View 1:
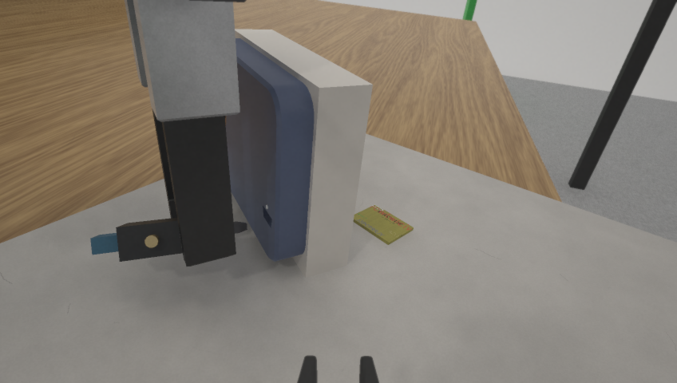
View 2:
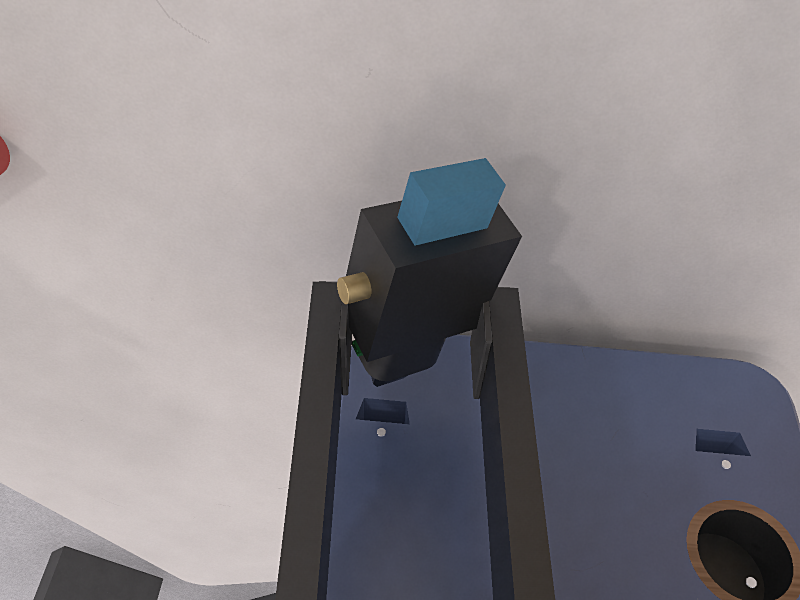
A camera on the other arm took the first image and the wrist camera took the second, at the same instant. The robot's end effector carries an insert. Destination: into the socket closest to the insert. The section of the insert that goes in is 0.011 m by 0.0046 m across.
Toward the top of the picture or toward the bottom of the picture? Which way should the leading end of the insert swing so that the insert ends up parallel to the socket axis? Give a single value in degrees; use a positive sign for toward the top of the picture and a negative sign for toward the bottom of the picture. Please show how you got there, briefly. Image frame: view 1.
Leading end at [246, 226]
50 mm back along its center line: [125, 240]
If it were straight, that would be at [125, 252]
The difference has a component of 11.7 px toward the top of the picture
At about 2.42 px/mm, that's 11.7 / 2.42 = 4.8 mm
Its tail end leans asin(4.8 / 50) = 6° that way, so its leading end points toward the bottom of the picture
=> 6
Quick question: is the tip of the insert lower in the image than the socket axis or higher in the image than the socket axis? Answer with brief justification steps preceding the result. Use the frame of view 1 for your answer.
Leading end at [246, 226], socket at [267, 217]
Gap along the axis ≈ 9.9 mm
Pushed straight in, it lands at [266, 221]
Its miss has a component of 4.3 px toward the bottom of the picture
Scale that way ≈ 2.12 px/mm
Offset = 4.3 / 2.12 = 2.0 mm
=> lower
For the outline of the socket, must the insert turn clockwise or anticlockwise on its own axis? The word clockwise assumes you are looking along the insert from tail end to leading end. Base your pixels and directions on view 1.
clockwise
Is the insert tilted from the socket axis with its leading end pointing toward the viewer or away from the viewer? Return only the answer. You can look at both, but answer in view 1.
toward
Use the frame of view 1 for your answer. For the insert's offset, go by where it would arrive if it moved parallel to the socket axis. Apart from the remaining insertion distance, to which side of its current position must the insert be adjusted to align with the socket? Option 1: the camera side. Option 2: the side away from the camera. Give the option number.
1
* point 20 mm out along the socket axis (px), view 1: [224, 226]
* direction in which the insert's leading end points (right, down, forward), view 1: [0.94, -0.09, 0.32]
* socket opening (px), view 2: [383, 410]
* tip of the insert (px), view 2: [387, 377]
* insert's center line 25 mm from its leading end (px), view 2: [411, 311]
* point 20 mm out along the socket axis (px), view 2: [385, 363]
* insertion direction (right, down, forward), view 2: [-0.03, 0.63, 0.78]
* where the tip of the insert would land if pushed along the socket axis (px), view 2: [386, 400]
